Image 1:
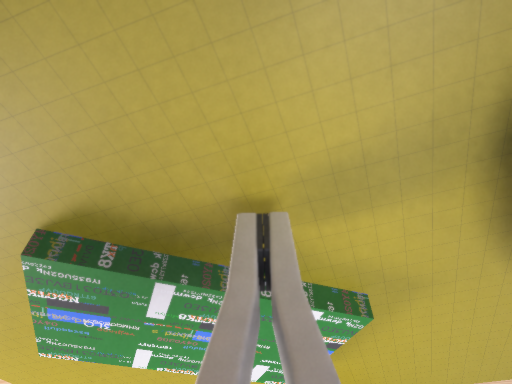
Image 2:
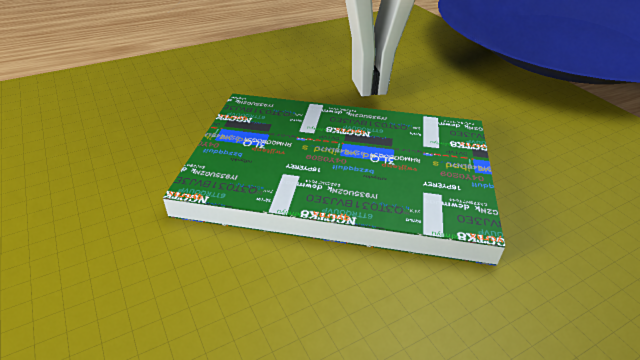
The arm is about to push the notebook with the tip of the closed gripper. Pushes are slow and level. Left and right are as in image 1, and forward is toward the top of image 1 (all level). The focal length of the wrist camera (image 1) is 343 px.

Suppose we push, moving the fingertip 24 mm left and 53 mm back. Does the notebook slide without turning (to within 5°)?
Yes
